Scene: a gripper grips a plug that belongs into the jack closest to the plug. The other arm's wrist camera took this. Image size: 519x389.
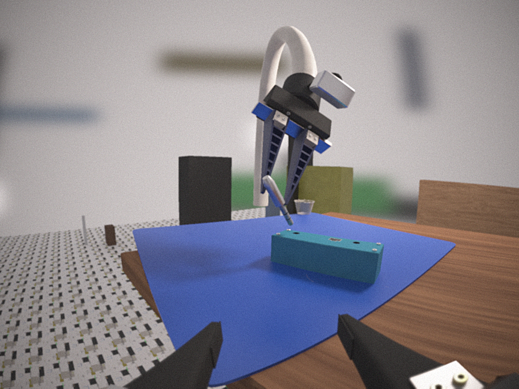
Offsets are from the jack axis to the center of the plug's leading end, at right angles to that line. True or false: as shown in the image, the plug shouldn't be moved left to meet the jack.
True

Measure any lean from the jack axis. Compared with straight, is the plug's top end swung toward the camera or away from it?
The top end is swung toward the camera.

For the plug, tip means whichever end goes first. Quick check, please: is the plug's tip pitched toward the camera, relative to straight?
No

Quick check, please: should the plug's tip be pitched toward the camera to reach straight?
Yes

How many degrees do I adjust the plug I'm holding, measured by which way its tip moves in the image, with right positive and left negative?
-25°

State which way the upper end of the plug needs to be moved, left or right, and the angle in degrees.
Right, 25 degrees
